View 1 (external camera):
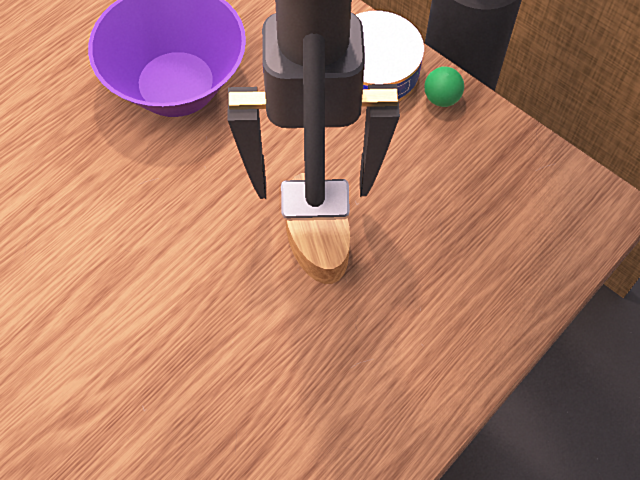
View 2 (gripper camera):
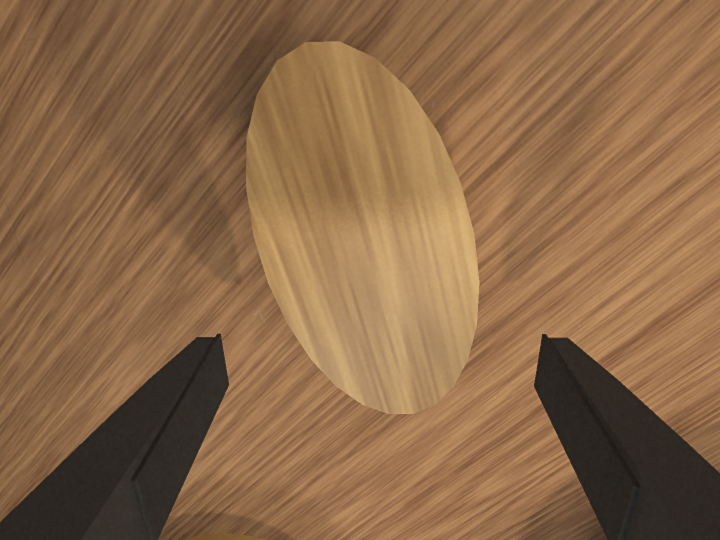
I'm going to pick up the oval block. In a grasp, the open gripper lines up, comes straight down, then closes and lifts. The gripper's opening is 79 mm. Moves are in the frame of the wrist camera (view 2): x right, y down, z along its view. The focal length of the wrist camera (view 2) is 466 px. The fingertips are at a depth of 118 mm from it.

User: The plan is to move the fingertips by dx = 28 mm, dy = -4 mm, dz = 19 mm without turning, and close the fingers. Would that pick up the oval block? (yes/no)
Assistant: no

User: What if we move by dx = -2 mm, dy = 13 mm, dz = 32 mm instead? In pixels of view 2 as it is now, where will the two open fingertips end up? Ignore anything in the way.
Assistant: (248, 380) and (493, 381)
